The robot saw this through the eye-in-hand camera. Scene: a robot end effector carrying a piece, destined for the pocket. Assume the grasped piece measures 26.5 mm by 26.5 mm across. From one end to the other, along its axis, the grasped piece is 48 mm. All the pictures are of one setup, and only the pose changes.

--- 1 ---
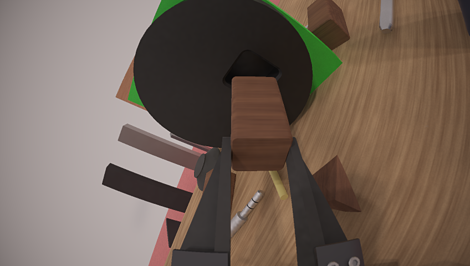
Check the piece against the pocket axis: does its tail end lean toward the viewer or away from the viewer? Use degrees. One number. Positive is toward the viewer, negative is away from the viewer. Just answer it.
-1
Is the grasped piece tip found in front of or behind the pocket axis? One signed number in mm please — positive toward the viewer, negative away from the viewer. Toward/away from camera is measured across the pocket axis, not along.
-5.5
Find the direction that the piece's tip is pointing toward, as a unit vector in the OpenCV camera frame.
[0.00, -0.75, 0.66]

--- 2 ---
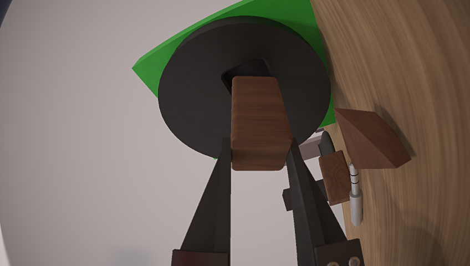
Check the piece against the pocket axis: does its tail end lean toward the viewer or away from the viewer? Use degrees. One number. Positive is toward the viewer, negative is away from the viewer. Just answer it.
0
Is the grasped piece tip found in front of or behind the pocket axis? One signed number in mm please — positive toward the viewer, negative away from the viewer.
-2.9
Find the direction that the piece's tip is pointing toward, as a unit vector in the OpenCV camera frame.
[0.01, -0.75, 0.66]

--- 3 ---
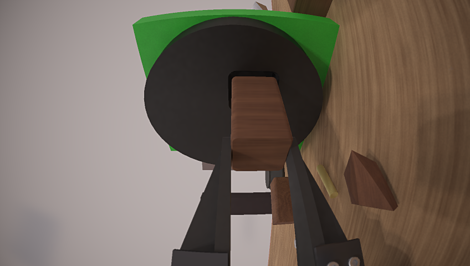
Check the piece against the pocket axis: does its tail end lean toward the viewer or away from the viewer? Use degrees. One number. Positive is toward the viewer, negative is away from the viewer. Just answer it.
0
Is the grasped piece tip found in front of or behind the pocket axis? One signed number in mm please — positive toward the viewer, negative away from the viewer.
0.0
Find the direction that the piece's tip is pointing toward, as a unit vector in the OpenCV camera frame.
[0.00, -0.75, 0.66]

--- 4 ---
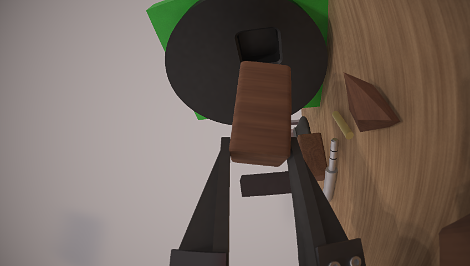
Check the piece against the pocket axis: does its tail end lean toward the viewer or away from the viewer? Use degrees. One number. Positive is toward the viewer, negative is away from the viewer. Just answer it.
-17
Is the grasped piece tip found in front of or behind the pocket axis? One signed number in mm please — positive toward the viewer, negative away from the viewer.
-0.2
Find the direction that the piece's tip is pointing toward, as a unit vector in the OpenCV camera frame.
[0.12, -0.94, 0.31]

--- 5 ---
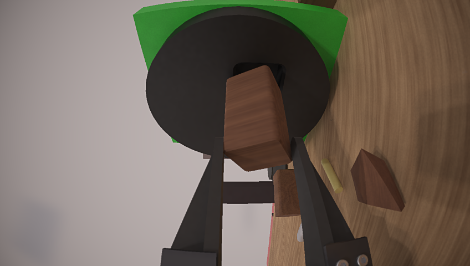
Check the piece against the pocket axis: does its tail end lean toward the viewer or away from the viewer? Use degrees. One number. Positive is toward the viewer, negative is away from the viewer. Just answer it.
-6
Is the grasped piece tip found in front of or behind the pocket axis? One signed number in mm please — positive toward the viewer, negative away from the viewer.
0.6
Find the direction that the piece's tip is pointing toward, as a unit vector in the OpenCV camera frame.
[0.01, -0.85, 0.53]
